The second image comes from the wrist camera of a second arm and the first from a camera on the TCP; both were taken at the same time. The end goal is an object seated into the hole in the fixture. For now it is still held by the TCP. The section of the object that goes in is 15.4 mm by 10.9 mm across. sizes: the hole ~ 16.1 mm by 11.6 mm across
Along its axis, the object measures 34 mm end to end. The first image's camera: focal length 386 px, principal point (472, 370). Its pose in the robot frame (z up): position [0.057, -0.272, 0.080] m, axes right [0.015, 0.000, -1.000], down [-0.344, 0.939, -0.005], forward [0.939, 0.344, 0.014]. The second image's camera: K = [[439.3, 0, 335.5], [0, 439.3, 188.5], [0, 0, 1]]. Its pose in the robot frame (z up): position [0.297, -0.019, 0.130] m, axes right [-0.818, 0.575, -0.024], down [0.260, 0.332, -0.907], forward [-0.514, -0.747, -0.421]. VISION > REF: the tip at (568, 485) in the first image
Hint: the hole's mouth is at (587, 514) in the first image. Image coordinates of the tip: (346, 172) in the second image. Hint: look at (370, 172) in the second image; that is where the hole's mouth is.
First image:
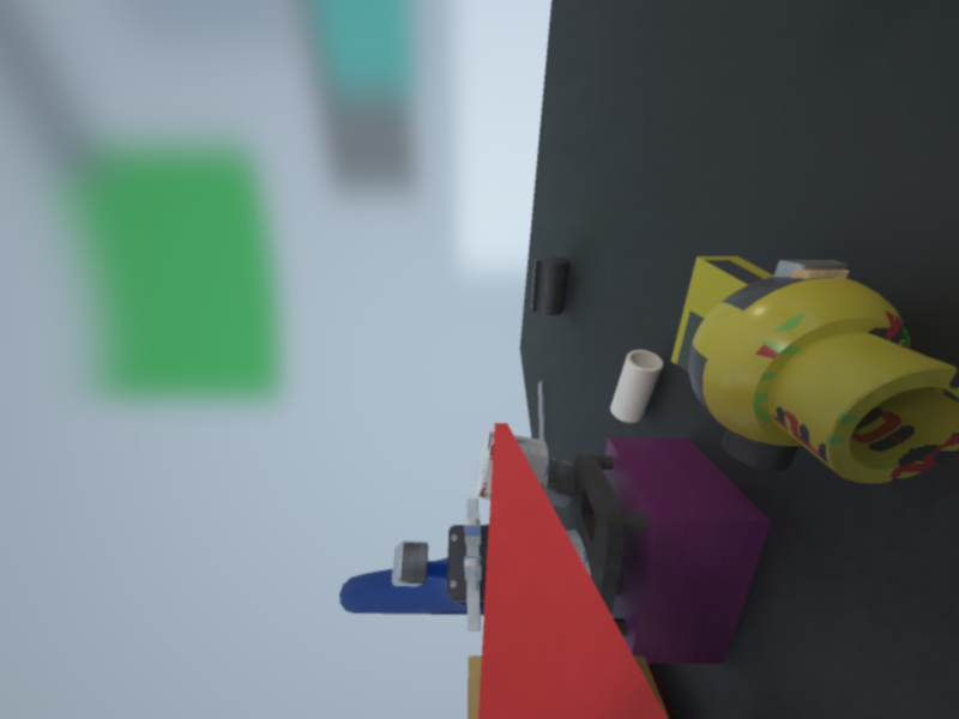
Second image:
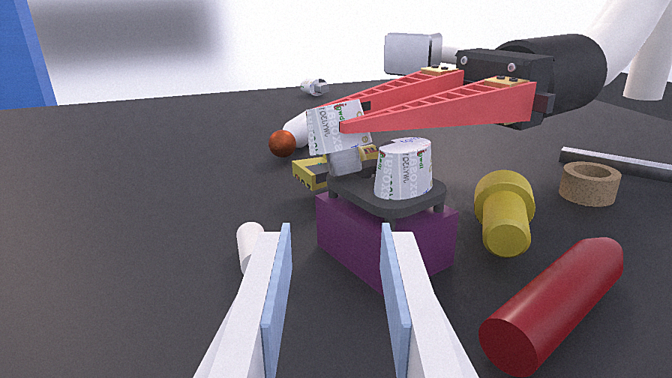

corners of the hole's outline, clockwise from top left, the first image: (583, 485), (596, 517), (592, 546), (580, 512)
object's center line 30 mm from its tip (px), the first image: (492, 464)
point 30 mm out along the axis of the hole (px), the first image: (499, 513)
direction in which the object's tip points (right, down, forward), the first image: [0.96, 0.28, 0.07]
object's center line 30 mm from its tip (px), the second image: (333, 112)
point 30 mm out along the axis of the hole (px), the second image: (371, 114)
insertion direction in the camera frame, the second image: [0.02, 0.91, 0.42]
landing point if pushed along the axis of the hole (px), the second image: (346, 178)
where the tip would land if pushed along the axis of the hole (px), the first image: (577, 485)

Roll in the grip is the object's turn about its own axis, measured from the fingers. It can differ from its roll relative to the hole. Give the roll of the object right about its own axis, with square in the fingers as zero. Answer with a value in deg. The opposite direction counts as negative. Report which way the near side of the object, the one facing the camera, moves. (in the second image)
-20.4

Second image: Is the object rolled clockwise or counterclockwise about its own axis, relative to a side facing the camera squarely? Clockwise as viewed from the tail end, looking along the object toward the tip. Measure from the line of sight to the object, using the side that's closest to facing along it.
counterclockwise

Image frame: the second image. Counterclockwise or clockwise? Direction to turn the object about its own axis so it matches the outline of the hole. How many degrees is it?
counterclockwise, 20.5 degrees

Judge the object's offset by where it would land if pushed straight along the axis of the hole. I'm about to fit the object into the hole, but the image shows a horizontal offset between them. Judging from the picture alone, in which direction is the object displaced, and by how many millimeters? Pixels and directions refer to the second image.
Left, 12 mm.

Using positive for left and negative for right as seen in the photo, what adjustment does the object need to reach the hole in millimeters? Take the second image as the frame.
-12 mm

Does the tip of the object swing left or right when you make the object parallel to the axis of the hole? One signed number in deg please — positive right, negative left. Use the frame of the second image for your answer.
-10.8

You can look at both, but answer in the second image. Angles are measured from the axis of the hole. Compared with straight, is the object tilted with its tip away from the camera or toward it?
It's tilted with its tip toward the camera.

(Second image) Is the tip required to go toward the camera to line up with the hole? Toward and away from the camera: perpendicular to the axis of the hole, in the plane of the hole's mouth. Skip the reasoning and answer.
no

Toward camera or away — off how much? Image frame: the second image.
9 mm toward the camera.
